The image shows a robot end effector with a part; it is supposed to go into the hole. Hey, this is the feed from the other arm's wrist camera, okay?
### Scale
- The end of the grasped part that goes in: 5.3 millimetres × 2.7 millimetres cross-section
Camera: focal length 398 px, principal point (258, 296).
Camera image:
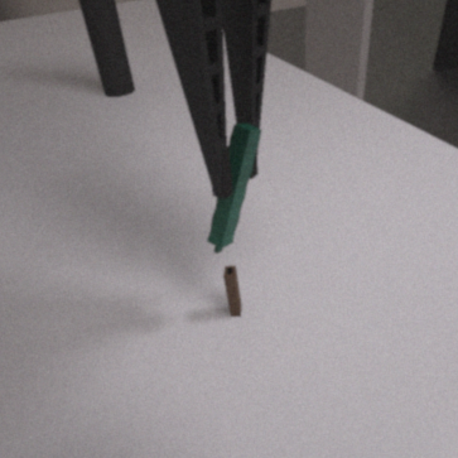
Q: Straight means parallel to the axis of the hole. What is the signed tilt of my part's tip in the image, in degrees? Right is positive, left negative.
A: -21°

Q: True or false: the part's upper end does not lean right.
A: false

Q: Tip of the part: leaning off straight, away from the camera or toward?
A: Toward

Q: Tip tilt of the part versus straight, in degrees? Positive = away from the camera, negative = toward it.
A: -7°

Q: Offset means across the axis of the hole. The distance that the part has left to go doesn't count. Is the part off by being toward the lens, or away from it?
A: Toward the lens, 2 mm.

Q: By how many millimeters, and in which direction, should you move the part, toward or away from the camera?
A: 2 mm away from the camera

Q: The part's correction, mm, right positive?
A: 4 mm

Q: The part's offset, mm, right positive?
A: -4 mm

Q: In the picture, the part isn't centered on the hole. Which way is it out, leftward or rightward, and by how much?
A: Leftward, 4 mm
